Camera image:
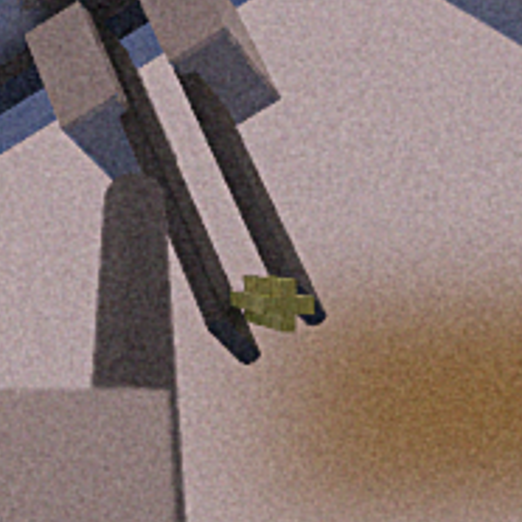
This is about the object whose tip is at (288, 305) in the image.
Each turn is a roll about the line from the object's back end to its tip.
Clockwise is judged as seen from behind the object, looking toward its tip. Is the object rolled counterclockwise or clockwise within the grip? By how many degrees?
counterclockwise, 31°

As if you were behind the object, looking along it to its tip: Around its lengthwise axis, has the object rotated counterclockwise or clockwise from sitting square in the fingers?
counterclockwise

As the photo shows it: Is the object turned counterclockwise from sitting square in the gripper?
no

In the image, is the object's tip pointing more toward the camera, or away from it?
toward

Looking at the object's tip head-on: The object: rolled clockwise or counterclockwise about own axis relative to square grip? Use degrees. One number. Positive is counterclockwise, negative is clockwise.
-31
